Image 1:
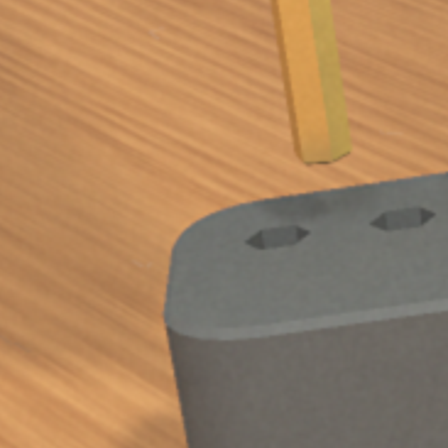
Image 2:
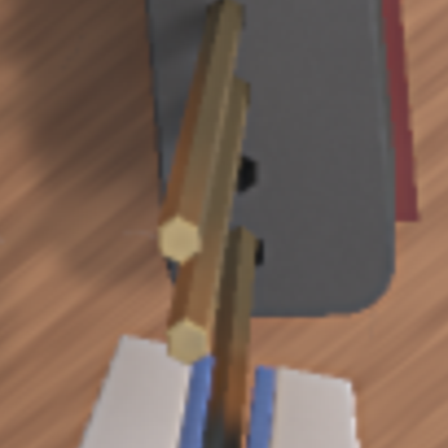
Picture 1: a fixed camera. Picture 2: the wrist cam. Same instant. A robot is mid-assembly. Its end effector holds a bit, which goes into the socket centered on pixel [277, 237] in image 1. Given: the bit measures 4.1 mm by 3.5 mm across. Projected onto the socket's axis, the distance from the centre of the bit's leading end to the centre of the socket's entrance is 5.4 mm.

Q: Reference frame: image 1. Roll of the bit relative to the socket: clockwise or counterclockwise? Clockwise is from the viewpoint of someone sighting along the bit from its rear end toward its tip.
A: Clockwise

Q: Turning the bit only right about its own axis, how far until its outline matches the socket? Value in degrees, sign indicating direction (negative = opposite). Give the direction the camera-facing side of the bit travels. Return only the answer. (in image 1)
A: 12

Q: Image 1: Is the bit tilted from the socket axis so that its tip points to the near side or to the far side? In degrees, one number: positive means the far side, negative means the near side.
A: 2
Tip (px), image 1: [324, 155]
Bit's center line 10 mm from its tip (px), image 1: [302, 14]
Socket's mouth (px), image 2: [244, 251]
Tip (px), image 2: [239, 242]
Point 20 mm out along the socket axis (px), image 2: [228, 367]
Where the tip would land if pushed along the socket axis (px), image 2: [243, 215]
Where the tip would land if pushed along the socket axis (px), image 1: [335, 229]
